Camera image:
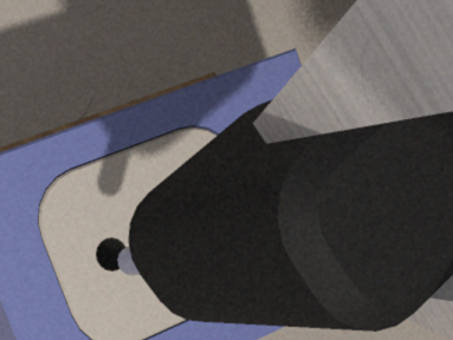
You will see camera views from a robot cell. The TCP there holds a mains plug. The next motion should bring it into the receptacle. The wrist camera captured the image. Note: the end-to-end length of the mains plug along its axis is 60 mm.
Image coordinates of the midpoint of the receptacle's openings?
(158, 235)
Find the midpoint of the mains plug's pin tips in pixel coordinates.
(175, 222)
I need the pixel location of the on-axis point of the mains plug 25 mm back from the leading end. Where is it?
(255, 207)
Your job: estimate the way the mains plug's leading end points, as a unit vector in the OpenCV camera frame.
[-0.36, -0.01, 0.93]
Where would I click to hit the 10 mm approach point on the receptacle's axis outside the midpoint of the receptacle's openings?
(182, 231)
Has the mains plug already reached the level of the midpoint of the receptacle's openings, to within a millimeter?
No
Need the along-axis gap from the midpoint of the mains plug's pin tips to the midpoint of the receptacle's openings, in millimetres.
21
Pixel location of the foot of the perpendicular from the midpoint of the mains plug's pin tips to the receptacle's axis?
(211, 226)
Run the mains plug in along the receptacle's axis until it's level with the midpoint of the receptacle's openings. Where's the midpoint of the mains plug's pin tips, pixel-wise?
(126, 231)
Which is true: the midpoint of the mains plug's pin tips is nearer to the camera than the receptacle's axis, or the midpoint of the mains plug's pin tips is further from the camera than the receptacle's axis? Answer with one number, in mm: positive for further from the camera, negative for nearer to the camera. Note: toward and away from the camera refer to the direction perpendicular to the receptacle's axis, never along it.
-6
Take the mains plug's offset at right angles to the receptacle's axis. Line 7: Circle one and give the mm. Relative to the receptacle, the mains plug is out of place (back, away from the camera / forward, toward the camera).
Forward, toward the camera, 6 mm
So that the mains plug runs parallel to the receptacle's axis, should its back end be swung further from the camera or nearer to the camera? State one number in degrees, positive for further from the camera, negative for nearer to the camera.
0
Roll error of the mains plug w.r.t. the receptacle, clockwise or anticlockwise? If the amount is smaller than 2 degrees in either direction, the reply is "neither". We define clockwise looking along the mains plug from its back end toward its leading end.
Anticlockwise
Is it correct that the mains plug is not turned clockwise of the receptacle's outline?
Yes
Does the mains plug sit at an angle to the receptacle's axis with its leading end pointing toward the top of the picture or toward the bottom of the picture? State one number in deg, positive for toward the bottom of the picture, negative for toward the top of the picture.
0
